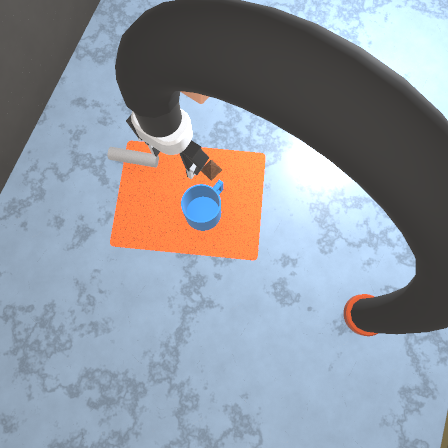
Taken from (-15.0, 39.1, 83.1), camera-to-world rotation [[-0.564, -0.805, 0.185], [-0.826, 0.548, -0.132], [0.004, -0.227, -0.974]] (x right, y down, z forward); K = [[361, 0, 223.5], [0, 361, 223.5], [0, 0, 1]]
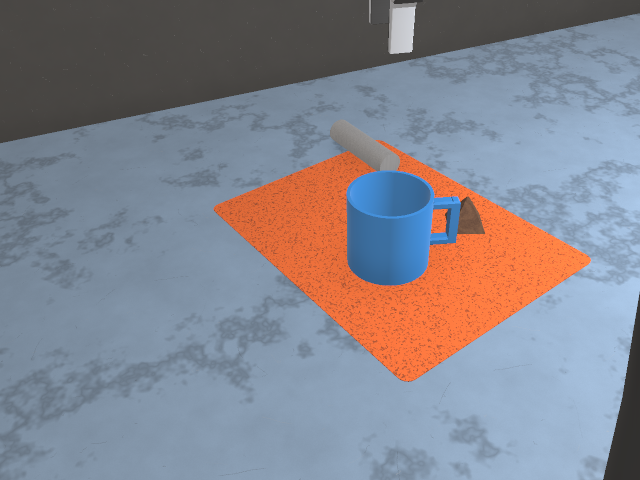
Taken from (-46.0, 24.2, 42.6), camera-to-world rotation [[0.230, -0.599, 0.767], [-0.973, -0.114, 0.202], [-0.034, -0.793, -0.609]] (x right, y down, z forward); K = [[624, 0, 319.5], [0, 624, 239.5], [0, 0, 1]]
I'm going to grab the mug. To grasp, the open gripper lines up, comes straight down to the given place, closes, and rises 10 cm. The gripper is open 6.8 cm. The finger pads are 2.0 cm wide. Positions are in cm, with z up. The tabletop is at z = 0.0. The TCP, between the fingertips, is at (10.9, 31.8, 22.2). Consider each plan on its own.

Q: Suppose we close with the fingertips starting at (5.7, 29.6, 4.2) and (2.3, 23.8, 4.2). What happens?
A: It's held firmly, and lifts cleanly.

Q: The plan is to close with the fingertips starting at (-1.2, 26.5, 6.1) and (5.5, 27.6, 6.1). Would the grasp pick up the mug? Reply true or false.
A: true

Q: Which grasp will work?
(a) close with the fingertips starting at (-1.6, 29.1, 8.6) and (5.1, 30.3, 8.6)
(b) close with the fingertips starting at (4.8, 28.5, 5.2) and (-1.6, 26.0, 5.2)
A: (b)

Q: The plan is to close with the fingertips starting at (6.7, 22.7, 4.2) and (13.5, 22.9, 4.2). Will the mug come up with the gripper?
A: No

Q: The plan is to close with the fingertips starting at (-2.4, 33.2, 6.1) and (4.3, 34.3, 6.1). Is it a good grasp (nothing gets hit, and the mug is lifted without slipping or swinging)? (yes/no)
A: no

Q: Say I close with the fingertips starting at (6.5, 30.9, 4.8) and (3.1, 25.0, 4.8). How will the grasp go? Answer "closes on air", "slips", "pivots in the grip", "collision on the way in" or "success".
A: success

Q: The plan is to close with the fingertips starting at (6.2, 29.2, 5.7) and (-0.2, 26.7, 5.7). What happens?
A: It's held firmly, and lifts cleanly.

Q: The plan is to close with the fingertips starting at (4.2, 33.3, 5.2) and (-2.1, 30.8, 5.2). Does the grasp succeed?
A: No

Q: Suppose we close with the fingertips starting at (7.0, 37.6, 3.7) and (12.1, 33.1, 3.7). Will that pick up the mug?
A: No.
